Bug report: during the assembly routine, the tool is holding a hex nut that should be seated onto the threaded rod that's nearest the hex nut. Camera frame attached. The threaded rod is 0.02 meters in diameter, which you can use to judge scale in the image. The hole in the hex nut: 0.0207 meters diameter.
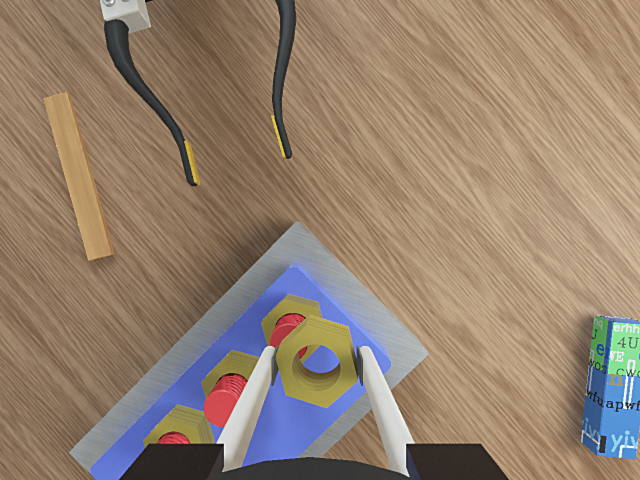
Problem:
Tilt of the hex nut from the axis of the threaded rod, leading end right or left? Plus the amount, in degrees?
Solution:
right, 2°

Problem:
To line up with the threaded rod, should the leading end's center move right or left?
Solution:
left

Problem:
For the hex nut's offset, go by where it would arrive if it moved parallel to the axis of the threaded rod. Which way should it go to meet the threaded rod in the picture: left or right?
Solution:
Left

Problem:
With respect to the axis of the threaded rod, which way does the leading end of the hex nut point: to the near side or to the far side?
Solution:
near side

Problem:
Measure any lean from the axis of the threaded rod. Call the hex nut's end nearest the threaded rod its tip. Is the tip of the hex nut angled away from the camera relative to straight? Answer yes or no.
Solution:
no
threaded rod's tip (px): (288, 343)
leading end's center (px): (319, 351)
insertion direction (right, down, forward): [0.04, -0.04, 1.00]
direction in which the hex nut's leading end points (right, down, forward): [0.09, -0.11, 0.99]
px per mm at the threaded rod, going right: 2.0
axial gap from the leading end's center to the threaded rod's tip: 9.7 mm
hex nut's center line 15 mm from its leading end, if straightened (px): (318, 363)
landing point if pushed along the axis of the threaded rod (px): (320, 345)
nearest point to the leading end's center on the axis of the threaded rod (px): (286, 349)
